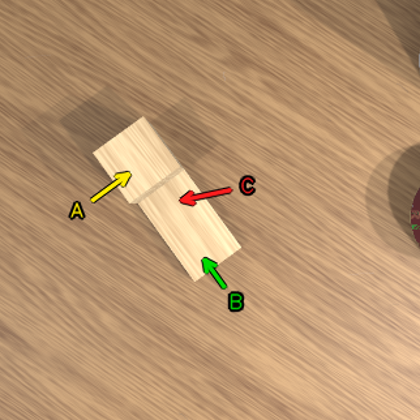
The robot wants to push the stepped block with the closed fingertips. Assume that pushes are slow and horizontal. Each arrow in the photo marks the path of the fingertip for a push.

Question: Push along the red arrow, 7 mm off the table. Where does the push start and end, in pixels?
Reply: From (229, 190) to (182, 200)

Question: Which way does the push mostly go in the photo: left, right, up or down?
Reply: left

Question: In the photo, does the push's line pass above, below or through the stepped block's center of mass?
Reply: Below it

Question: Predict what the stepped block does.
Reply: It slides, and turns clockwise by about 20° (seen from above).
